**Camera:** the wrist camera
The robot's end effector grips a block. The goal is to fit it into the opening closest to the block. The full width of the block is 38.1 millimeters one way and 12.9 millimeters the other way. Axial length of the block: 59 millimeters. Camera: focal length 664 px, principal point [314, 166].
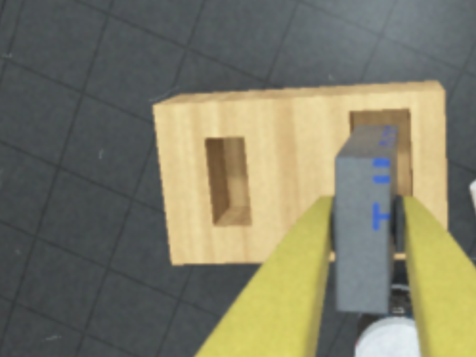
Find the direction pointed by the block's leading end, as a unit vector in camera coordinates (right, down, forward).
[0.16, -0.19, 0.97]

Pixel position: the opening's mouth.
[382, 176]

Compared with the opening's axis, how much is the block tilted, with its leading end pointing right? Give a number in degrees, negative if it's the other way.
2.9

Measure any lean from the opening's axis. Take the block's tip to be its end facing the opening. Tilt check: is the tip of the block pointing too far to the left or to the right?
right

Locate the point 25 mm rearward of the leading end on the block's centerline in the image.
[371, 202]

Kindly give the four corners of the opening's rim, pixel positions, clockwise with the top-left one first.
[348, 110], [410, 107], [414, 240], [355, 241]

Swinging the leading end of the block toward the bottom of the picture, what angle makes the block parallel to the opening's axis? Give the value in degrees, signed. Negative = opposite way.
-1.5

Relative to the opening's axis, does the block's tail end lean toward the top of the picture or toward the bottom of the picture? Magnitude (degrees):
1.5 degrees up

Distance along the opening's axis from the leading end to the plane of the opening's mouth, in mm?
Can't tell exactly from nearly end-on: about 0 to 17 mm. A side view would help.

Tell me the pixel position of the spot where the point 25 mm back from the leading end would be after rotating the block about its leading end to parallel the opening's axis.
[376, 205]

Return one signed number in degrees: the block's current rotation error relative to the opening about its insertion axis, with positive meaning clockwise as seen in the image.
2.9

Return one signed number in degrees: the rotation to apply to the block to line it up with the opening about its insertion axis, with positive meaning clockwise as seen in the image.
-2.9

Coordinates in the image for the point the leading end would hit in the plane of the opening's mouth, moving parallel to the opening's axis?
[377, 176]

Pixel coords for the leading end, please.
[377, 183]
